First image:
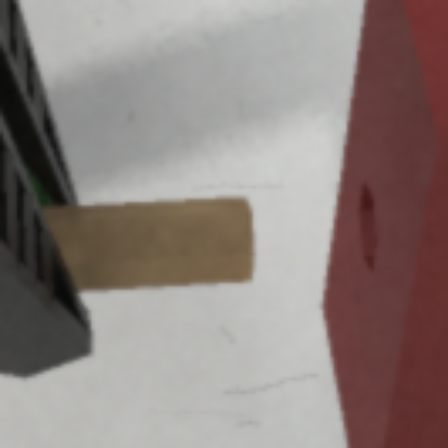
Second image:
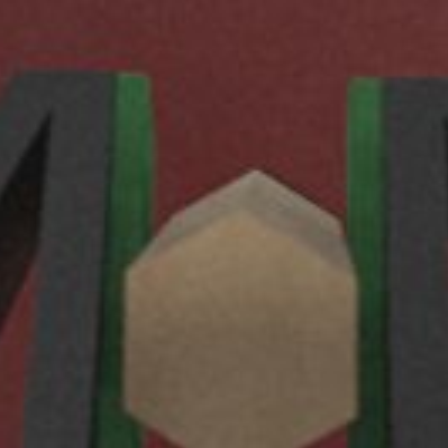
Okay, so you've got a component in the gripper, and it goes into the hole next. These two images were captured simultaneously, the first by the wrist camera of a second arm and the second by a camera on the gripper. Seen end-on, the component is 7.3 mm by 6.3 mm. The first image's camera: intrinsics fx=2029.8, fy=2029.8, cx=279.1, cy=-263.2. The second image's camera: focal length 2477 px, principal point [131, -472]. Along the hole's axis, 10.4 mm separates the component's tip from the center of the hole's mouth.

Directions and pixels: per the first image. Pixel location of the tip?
[249, 238]
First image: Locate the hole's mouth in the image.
[367, 226]
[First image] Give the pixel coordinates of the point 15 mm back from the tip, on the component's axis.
[74, 248]
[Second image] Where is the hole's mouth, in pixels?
[258, 263]
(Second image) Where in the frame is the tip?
[255, 265]
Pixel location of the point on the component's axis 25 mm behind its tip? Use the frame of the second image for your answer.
[242, 332]
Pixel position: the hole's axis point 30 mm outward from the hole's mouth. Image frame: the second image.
[244, 336]
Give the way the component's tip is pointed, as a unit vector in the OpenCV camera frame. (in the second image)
[0.06, 0.22, 0.97]
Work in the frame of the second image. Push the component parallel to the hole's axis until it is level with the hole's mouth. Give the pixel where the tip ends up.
[259, 247]
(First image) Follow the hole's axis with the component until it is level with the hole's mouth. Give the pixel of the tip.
[367, 231]
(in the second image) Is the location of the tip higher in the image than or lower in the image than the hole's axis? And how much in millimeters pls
Higher, 1 mm
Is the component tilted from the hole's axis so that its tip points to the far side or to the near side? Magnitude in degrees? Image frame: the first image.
0°
